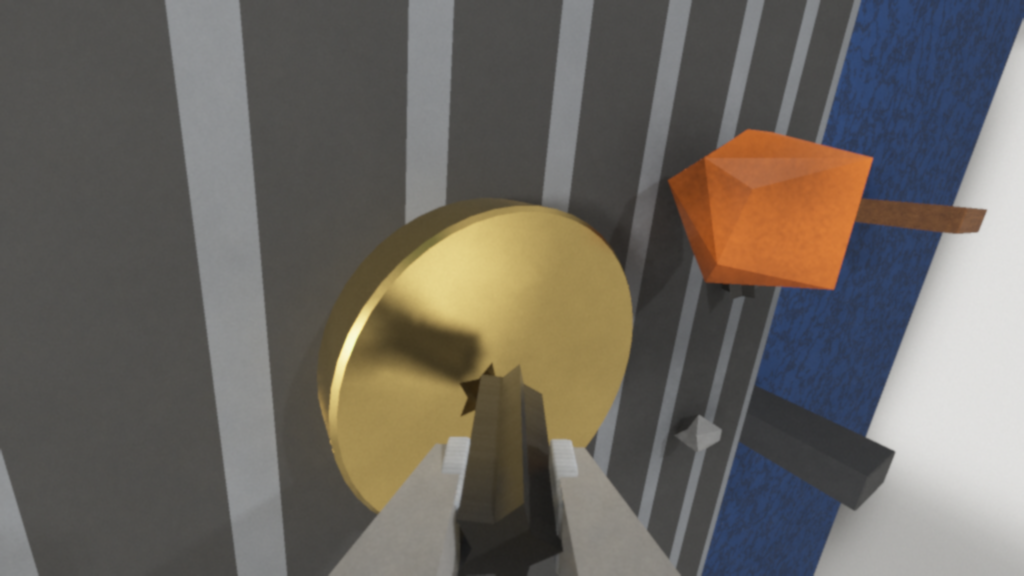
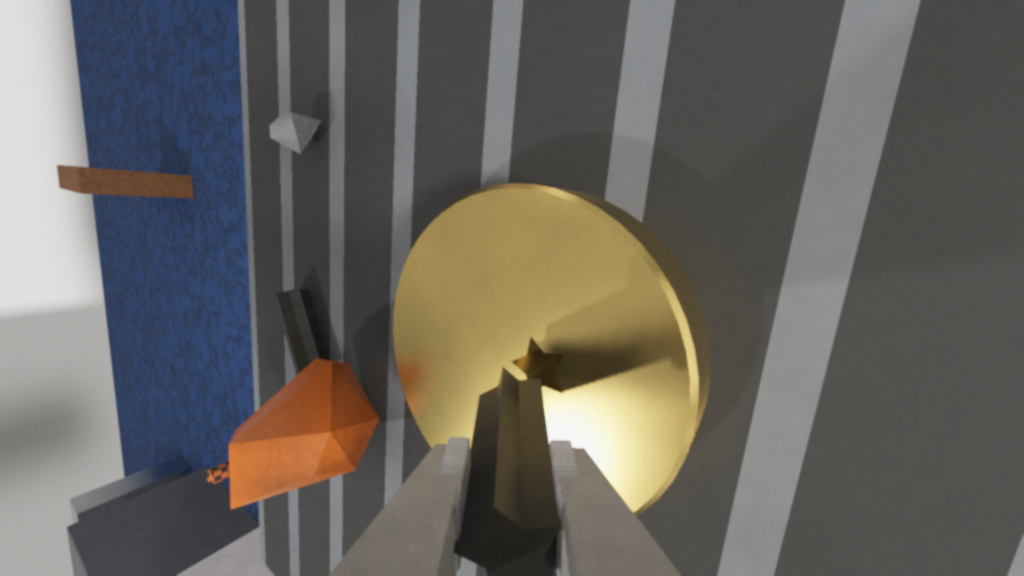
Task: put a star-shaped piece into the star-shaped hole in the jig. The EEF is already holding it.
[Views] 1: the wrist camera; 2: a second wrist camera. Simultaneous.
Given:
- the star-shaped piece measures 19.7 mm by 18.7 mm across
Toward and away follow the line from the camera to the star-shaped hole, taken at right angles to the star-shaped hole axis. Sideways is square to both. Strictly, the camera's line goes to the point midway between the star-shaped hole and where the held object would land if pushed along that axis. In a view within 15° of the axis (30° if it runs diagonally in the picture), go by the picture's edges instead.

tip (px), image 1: (508, 393)
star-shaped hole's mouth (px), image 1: (483, 392)
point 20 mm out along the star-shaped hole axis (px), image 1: (516, 426)
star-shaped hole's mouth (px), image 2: (538, 368)
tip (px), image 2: (512, 395)
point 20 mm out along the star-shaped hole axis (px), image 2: (504, 389)
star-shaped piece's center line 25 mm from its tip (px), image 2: (512, 448)
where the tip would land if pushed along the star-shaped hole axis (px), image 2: (532, 383)
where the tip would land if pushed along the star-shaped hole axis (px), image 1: (489, 375)
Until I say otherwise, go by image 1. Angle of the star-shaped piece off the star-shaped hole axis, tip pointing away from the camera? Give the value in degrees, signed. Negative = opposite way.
25
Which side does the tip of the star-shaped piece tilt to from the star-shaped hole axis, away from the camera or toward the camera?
away
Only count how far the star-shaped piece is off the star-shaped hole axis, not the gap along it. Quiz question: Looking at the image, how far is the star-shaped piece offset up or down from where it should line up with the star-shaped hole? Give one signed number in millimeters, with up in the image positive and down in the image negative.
+5.3 mm
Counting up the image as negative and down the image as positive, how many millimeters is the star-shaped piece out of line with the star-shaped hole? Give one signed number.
-5.3 mm
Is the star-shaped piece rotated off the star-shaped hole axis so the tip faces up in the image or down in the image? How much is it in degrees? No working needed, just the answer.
up, 23°
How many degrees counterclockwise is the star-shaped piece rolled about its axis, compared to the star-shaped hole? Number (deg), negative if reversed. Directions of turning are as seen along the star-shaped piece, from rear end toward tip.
-2
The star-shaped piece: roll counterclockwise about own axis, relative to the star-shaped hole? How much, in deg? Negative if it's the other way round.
-2
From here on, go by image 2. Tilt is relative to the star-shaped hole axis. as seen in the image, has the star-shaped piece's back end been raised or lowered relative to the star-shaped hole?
it's been lowered.
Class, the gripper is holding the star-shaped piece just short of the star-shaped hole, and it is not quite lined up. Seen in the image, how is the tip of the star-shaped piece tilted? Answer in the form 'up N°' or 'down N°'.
up 24°
